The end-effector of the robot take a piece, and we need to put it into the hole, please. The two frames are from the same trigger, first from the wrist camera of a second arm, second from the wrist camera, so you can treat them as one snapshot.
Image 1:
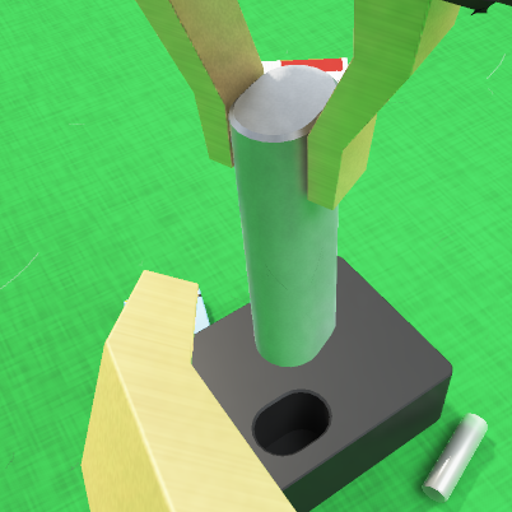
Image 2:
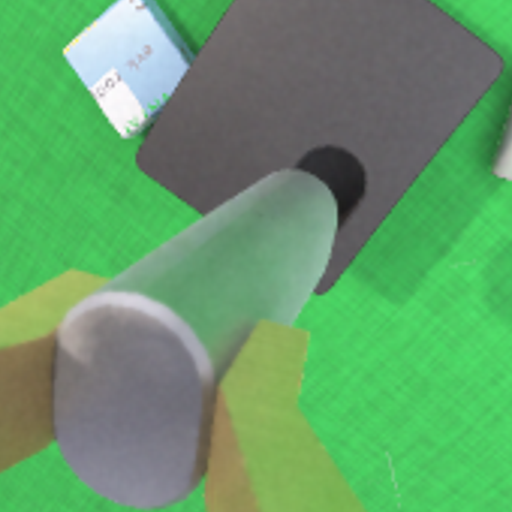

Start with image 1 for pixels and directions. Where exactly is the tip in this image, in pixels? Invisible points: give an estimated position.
[295, 332]
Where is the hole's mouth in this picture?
[291, 421]
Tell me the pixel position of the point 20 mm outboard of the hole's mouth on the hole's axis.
[290, 395]
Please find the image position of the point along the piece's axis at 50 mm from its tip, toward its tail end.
[291, 226]
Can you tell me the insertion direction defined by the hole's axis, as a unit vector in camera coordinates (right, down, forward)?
[0.03, 0.60, 0.80]
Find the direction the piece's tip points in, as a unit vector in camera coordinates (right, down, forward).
[0.04, 0.62, 0.78]
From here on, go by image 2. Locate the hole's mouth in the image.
[321, 193]
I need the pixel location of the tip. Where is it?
[289, 231]
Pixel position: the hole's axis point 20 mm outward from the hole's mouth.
[310, 207]
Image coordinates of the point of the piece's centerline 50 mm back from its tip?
[225, 298]
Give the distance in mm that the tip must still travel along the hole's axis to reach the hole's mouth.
57.9 mm
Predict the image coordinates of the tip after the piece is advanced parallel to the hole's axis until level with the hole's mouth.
[327, 185]
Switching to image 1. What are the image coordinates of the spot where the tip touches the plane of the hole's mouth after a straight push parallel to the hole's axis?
[298, 417]
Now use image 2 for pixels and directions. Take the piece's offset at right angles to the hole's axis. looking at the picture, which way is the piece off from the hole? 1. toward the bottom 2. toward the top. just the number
2
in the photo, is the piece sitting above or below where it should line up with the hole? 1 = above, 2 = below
1
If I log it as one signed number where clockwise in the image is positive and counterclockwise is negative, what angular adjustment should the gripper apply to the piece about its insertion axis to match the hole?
22.4°
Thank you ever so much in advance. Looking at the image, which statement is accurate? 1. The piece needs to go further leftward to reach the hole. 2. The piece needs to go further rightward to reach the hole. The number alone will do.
1
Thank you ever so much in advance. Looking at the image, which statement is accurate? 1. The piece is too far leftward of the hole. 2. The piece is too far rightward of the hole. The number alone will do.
2
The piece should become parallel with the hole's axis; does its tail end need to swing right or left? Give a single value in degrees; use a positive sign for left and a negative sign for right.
-0.9
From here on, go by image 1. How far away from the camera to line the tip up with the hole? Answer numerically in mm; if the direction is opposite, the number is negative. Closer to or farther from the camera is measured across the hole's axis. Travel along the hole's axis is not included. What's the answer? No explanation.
-1.9
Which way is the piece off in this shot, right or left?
It's off to the right.
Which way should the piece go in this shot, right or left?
It should go left.
